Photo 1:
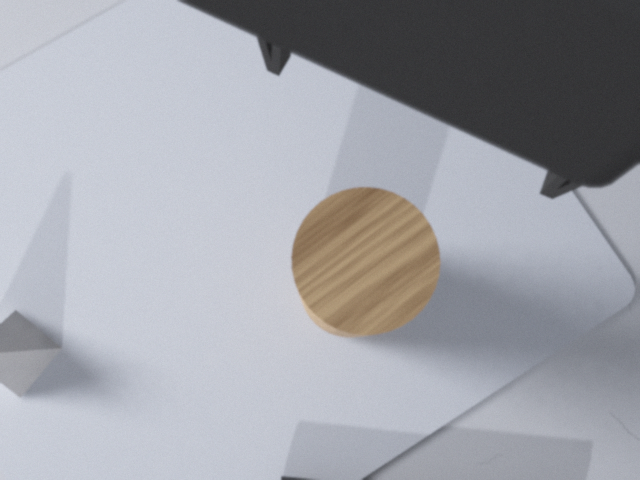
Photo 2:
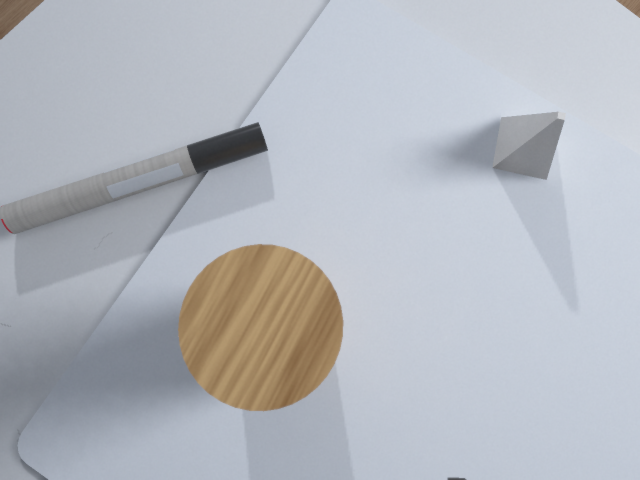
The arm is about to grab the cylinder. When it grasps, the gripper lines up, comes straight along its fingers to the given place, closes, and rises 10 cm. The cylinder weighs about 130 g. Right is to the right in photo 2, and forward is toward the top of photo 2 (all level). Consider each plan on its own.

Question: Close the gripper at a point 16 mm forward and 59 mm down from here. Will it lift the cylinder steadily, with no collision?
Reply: No

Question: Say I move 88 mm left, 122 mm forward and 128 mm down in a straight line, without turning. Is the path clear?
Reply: No

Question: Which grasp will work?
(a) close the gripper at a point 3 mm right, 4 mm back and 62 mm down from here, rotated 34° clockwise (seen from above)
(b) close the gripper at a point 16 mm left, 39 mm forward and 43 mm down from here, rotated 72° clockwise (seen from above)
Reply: (b)

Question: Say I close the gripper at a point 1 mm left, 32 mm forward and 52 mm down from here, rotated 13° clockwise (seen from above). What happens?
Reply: It's held firmly, and lifts cleanly.

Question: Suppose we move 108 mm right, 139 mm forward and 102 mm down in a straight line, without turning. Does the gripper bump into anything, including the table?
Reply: Yes

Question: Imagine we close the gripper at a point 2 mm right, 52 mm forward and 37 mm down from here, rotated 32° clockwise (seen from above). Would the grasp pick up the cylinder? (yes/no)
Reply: yes

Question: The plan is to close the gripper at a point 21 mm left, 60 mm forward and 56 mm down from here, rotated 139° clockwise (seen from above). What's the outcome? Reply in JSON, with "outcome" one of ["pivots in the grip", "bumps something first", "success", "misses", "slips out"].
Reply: {"outcome": "slips out"}

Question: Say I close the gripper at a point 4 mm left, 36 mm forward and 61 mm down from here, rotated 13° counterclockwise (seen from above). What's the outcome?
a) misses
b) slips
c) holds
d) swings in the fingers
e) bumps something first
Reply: c

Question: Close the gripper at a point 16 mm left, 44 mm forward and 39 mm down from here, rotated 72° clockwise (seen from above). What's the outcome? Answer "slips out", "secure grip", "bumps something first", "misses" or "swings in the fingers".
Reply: secure grip

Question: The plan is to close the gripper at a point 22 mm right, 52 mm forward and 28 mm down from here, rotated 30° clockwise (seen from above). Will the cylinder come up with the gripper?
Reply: No
